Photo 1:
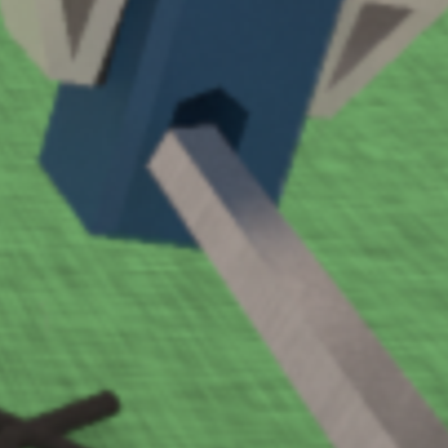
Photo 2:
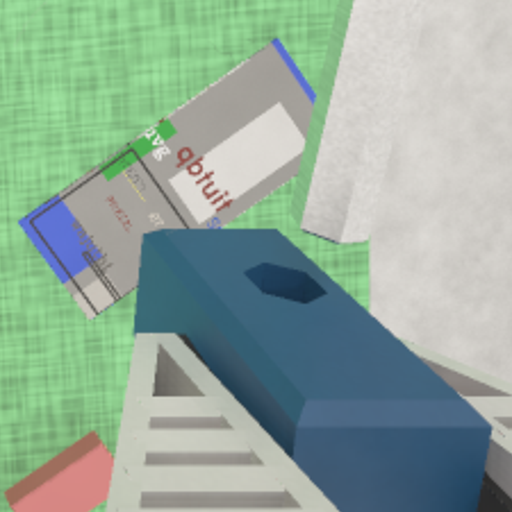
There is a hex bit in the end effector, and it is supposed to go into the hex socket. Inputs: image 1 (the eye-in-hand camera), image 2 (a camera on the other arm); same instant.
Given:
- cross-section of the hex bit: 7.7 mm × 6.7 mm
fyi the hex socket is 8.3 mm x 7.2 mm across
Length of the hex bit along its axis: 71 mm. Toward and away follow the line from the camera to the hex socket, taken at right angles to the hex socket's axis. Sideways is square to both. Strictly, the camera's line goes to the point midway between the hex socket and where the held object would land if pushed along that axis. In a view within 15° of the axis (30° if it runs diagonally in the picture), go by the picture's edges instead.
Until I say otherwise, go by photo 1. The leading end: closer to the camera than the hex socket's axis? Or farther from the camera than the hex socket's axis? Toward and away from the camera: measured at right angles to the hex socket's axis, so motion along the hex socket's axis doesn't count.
Closer

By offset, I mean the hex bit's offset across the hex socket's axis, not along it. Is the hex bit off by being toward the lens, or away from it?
Toward the lens, 3 mm.

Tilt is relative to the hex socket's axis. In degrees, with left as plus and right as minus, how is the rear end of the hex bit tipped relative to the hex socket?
+3°

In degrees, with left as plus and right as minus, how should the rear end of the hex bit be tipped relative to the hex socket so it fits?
-3°

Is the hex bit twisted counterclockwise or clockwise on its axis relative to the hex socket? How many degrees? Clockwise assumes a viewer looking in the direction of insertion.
14° clockwise

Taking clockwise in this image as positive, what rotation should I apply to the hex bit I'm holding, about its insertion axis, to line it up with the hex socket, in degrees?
-14°

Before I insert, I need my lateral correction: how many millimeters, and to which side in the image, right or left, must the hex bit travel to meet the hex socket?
3 mm, right

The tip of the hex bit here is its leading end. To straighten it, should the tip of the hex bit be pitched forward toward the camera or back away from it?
The tip should be pitched forward toward the camera.
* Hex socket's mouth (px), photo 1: (207, 127)
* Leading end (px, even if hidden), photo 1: (190, 159)
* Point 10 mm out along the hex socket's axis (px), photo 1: (257, 181)
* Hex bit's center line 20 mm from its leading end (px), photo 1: (277, 282)
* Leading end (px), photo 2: (326, 229)
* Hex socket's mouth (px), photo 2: (284, 282)
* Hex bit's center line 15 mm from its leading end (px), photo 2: (357, 103)
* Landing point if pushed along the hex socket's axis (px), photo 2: (319, 279)
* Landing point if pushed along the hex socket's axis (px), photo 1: (162, 127)
